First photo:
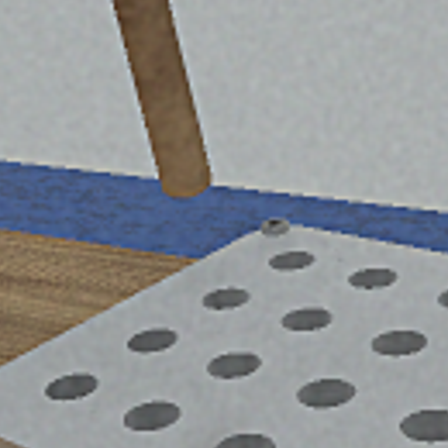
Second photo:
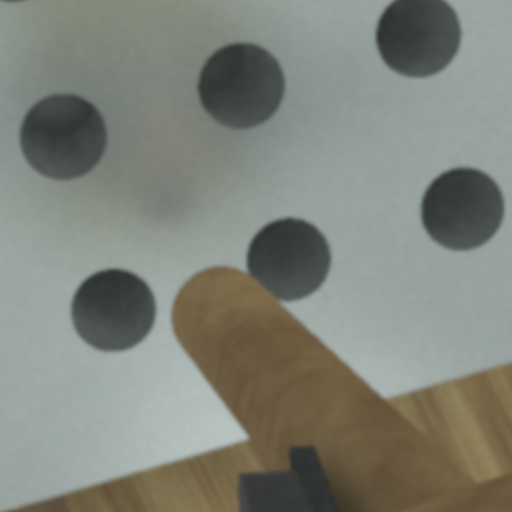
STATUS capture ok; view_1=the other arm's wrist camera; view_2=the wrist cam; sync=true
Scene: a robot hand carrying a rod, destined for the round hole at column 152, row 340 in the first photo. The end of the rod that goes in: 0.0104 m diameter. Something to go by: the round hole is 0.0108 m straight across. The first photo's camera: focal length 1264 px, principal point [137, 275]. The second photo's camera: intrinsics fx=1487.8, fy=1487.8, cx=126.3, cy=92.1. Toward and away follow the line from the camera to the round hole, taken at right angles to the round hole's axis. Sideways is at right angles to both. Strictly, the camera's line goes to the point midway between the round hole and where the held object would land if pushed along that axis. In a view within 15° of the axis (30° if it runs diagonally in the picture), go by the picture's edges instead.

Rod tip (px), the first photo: [189, 190]
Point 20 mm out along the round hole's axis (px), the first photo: [137, 252]
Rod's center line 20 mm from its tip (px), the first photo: [165, 98]
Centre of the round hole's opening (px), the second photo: [288, 259]
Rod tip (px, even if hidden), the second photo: [216, 311]
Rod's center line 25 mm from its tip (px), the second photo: [282, 384]
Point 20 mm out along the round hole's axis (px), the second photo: [319, 301]
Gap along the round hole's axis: 30.0 mm
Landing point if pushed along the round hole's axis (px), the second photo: [186, 247]
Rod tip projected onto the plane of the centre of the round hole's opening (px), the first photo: [209, 323]
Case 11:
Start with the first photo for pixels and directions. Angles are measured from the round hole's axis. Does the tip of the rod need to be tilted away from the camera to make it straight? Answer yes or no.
no
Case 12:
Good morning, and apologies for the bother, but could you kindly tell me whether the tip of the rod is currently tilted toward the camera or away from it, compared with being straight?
Away
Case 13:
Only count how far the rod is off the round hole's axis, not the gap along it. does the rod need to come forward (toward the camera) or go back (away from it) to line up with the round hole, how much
forward, 4.1 mm
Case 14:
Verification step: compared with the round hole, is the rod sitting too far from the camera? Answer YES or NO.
YES
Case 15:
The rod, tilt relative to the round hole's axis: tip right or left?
Right
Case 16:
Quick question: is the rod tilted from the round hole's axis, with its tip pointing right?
Yes
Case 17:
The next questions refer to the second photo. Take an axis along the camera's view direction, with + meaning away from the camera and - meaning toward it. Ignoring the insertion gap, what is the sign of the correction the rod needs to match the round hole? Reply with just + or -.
+
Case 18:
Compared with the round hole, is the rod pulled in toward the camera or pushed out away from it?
Pulled in
